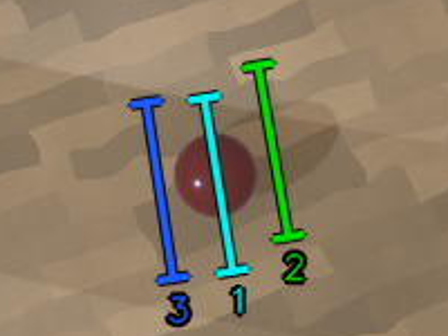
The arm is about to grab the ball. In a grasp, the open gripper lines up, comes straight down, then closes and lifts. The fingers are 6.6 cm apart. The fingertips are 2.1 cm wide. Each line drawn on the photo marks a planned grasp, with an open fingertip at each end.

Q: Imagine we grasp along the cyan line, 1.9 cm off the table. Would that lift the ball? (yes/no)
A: yes
